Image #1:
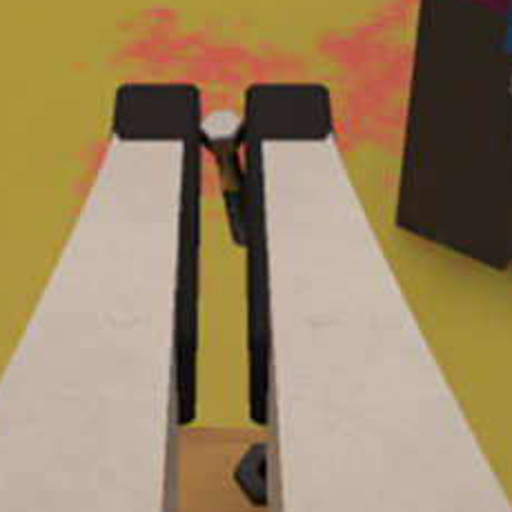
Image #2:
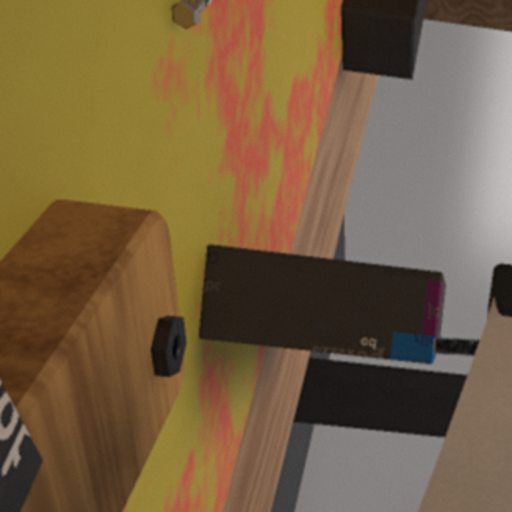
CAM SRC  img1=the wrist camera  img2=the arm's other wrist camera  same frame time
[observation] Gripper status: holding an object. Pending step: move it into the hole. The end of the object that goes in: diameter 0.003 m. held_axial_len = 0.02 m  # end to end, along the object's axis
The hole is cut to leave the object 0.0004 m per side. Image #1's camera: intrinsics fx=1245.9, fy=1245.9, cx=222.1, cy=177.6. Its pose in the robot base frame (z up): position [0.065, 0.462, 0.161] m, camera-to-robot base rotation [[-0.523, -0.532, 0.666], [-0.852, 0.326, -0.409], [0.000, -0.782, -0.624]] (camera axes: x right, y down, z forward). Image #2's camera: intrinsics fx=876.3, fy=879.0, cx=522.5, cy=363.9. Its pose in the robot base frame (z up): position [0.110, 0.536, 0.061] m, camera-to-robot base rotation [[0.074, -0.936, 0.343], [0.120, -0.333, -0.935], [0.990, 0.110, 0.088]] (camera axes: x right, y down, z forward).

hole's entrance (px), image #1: [271, 468]
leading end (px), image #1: [244, 239]
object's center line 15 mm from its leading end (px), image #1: [226, 152]
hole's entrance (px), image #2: [176, 346]
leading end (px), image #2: [435, 345]
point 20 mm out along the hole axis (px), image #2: [301, 360]
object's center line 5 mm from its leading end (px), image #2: [465, 347]
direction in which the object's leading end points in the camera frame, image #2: [-0.99, -0.06, 0.09]
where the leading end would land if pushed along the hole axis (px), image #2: [178, 316]
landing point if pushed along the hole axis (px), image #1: [240, 455]
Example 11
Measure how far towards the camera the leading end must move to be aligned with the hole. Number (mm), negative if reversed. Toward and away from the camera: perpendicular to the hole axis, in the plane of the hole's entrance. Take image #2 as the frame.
-0.9
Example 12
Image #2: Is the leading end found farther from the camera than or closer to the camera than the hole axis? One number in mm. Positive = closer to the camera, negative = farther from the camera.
0.9
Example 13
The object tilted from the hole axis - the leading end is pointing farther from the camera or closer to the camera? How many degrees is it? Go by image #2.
farther, 10°
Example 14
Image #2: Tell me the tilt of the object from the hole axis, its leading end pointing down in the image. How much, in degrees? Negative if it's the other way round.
3
